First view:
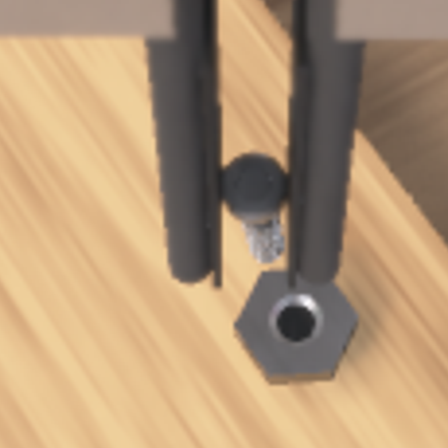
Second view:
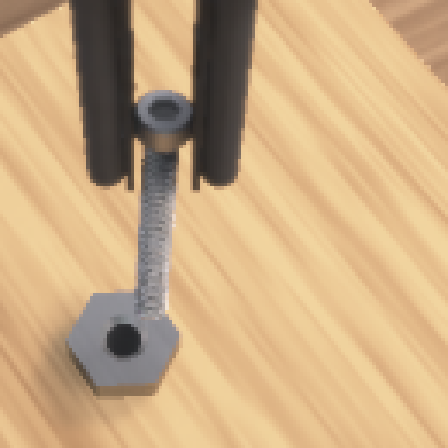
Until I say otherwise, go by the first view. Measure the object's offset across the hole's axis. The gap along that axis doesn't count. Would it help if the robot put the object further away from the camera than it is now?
No
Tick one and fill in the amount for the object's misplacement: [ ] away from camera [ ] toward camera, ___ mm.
Away from camera, 2.7 mm
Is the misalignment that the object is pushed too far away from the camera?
Yes
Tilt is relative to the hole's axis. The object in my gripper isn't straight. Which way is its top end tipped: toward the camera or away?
Toward the camera.
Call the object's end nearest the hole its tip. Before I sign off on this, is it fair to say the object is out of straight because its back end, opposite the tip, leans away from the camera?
No
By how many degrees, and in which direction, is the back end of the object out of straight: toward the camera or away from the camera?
10°, toward the camera
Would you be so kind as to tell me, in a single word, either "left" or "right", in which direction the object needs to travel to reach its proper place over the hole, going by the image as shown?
right
